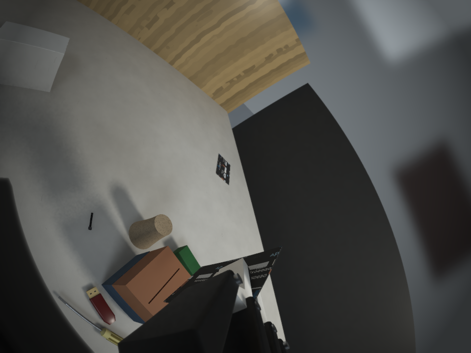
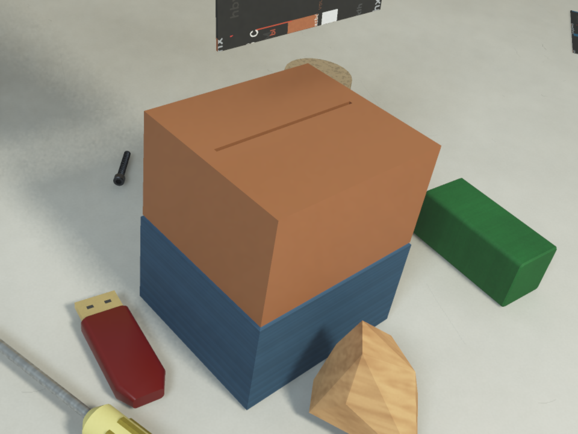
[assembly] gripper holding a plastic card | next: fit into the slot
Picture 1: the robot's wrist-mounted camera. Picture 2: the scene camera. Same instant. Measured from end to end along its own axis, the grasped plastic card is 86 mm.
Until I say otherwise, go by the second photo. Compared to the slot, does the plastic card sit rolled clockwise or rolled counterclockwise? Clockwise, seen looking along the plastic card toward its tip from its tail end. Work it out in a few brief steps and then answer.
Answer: Across its tip, its midline runs from (221, 50) to (375, 10)
Matched to the slot, that would run from (228, 55) to (368, 6)
So it's rolled about 7° clockwise
=> clockwise
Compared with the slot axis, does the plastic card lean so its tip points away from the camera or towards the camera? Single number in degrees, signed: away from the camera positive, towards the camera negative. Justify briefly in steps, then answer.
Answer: If it were straight, the plastic card would be seen about 67° from end-on
It's seen about 65° from end-on
Its tail end leans 67 - 65 = 2° towards the camera, so its tip points away from the camera
=> 2
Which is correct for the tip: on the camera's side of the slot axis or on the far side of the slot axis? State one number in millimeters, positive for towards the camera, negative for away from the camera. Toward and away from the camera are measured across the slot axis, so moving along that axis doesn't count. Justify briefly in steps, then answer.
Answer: The second photo: tip at (303, 29), slot at (288, 124)
The first photo: tip at (184, 283), slot at (165, 285)
Let g be the gap along the axis, d the offset away from the second photo's camera, and s the offset to the right in the second photo
s ≈ 0.0 mm
In the second photo it looks 25.7 mm out along the axis: 0.86 g + 0.51 d = 25.7
In the first photo it looks -0.1 mm across the axis (down is positive): -0.99 d + 0.16 s = -0.1
Solving: g = 29.8 mm, d = 0.1 mm
=> -0.1
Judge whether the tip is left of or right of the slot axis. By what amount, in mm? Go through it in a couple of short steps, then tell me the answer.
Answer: Tip at (303, 29), slot at (288, 124)
Gap along the axis ≈ 29.9 mm
Pushed straight in, it lands at (288, 124)
Its miss has a component of 0.1 px left
Scale that way ≈ 3.38 px/mm
Offset = 0.1 / 3.38 = 0.0 mm
=> 0.0 mm
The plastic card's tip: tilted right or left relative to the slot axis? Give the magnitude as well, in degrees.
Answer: right, 5 degrees
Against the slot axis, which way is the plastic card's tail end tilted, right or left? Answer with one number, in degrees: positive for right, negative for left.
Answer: -5
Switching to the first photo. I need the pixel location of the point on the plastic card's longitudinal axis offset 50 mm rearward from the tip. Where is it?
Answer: (225, 278)
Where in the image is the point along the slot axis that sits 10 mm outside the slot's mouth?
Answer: (170, 284)
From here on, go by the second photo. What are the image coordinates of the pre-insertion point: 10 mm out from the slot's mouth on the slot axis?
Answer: (293, 94)
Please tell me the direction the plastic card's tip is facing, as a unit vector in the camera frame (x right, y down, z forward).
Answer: [-0.05, 0.77, 0.64]
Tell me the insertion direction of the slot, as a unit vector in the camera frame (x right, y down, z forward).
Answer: [-0.14, 0.77, 0.62]
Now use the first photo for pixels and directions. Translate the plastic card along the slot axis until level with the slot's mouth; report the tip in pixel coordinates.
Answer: (165, 284)
